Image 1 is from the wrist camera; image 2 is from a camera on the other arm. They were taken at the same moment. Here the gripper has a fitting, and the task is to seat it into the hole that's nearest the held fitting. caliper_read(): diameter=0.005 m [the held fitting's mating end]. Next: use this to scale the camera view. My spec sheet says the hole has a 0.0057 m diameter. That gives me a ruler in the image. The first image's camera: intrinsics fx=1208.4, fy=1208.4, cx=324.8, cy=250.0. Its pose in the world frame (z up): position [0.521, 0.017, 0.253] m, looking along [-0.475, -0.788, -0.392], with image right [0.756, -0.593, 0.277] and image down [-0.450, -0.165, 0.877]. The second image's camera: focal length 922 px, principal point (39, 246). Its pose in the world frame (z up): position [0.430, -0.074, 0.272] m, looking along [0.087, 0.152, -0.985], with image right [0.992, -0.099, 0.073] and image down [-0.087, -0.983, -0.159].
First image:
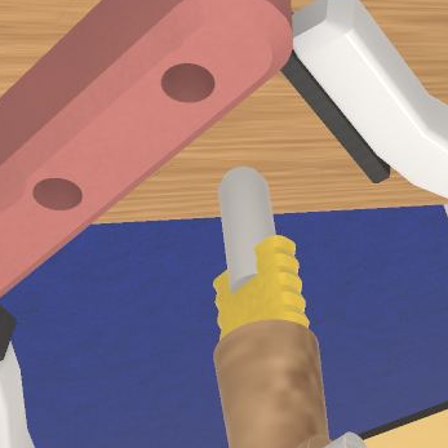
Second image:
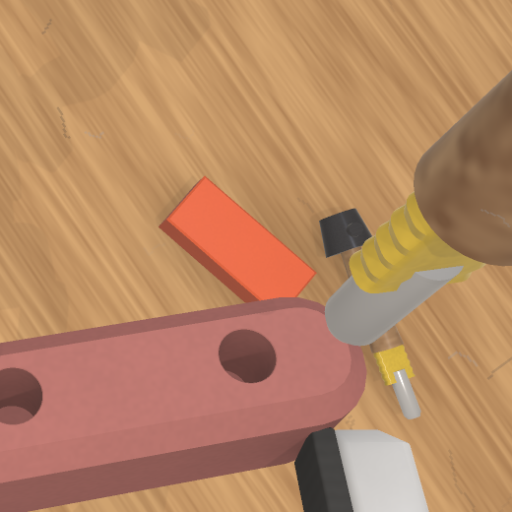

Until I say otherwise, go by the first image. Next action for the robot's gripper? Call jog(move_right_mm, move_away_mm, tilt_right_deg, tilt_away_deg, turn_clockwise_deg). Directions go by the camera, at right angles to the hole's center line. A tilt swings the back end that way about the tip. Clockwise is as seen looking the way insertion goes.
jog(-5.5, 0.6, -5, 1, 0)
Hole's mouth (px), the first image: (187, 83)
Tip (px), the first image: (241, 179)
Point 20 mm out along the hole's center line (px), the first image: (184, 225)
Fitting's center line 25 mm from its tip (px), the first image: (271, 388)
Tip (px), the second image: (347, 323)
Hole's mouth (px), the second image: (247, 355)
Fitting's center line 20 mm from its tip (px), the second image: (475, 207)
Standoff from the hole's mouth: 14 mm
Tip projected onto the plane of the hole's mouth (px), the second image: (298, 384)
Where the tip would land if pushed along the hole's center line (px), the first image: (239, 80)
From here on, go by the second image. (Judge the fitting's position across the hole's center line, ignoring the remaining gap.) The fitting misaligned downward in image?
Yes
